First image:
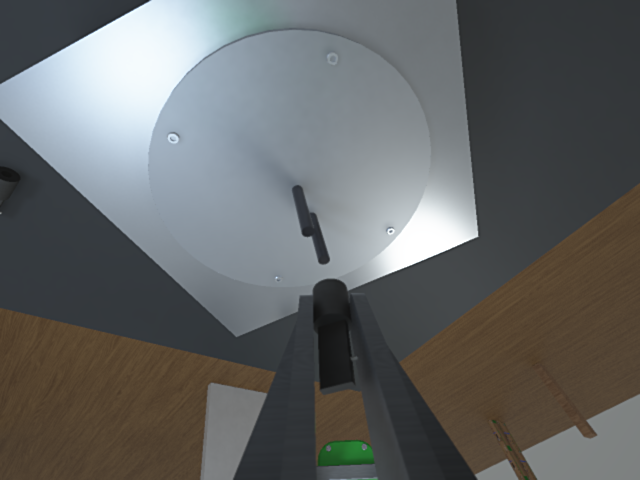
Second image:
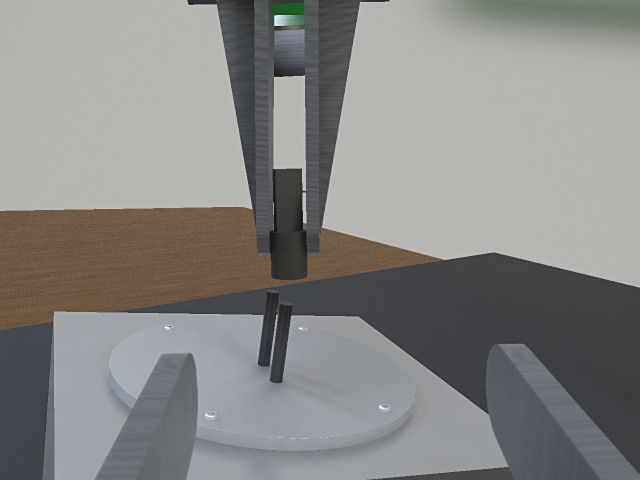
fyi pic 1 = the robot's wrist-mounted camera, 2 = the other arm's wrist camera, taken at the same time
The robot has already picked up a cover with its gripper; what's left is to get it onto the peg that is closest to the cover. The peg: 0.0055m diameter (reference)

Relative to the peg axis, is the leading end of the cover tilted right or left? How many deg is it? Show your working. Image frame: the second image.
Leading end at (289, 276)
30 mm back along its center line: (287, 201)
If it were straight, that would be at (299, 202)
The difference has a component of 11.4 px left
At about 2.55 px/mm, that's 11.4 / 2.55 = 4.5 mm
Its rear end leans asin(4.5 / 30) = 9° that way, so its leading end points right
So: 9° right
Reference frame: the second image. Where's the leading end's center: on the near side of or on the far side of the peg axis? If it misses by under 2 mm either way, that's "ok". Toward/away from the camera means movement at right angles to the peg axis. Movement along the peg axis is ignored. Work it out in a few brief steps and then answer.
The second image: leading end at (289, 276), peg at (286, 303)
The first image: leading end at (329, 290), peg at (324, 260)
Let g be the gap along the axis, d the offset away from the second image's camera, and s the offset to the right in the second image
s ≈ -0.1 mm
In the second image it looks 10.8 mm out along the axis: 0.96 g + 0.27 d = 10.8
In the first image it looks 13.0 mm out along the axis: 0.69 g - 0.71 d + 0.14 s = 13.0
Solving: g = 12.9 mm, d = -5.8 mm
So: Near side
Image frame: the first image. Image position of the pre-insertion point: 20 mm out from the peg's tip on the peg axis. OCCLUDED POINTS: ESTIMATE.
(333, 293)
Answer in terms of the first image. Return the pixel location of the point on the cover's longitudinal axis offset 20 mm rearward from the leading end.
(333, 329)
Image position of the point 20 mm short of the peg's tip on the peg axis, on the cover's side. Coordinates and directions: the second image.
(292, 256)
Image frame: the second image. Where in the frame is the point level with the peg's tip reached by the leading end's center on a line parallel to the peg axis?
(285, 307)
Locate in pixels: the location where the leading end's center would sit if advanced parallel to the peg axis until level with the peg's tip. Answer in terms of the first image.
(324, 269)
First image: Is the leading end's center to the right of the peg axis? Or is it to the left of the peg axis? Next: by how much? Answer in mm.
1.2 mm left
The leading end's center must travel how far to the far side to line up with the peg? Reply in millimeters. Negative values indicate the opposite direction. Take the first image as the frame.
-5.6
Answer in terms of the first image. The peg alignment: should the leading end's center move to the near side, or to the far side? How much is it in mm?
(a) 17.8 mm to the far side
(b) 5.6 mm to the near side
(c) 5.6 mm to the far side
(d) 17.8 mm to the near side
b
